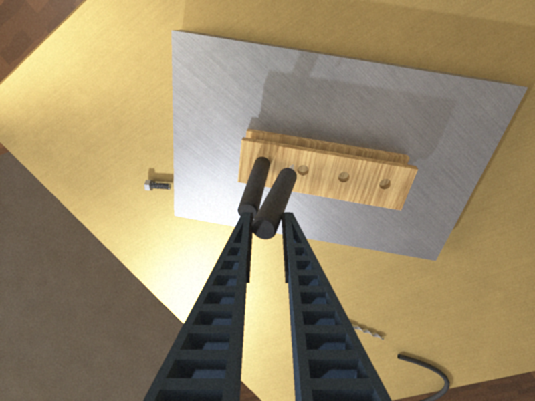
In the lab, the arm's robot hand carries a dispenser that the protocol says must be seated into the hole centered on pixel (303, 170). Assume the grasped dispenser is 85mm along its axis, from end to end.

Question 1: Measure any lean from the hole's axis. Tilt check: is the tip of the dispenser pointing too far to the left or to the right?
right
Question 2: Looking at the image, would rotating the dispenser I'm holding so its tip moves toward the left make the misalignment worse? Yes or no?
No
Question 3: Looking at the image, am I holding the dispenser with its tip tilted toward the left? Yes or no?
No
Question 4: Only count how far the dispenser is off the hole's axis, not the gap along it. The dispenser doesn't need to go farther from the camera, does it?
Yes, it does.
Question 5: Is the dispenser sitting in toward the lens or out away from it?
in
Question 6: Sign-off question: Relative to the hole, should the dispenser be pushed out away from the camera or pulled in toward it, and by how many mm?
Out away from the camera, 8 mm
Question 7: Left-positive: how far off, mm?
7 mm
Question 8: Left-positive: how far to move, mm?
-7 mm
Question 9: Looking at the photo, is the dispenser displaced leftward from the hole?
Yes
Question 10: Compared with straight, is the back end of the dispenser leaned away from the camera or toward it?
Toward the camera
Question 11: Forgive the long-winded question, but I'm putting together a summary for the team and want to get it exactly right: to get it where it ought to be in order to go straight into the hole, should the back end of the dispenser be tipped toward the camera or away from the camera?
Away
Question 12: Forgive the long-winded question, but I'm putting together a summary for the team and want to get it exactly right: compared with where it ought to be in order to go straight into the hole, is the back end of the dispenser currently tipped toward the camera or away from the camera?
Toward
